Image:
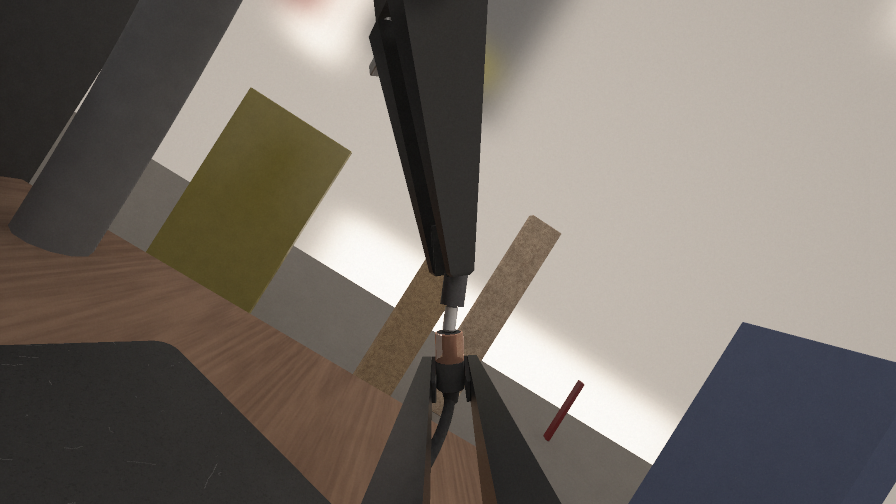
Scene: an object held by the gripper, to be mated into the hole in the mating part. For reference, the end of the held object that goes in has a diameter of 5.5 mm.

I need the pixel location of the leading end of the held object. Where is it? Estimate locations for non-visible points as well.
(448,331)
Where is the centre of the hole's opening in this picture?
(449,331)
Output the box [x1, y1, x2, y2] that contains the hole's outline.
[441, 330, 456, 333]
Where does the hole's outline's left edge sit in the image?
(441,332)
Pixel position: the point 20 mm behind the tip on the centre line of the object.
(454,284)
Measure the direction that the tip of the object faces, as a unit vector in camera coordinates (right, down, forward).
[-0.13, 0.99, -0.07]
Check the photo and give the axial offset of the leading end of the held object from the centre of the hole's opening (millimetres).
0.5 mm
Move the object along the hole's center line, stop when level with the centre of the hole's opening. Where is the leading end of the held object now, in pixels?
(448,332)
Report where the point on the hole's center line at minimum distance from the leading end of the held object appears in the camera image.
(448,330)
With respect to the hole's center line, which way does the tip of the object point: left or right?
Left
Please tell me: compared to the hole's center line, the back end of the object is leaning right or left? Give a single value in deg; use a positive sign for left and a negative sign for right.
-9.4
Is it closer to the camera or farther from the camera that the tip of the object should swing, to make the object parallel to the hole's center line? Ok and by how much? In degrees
Farther, 6.0°
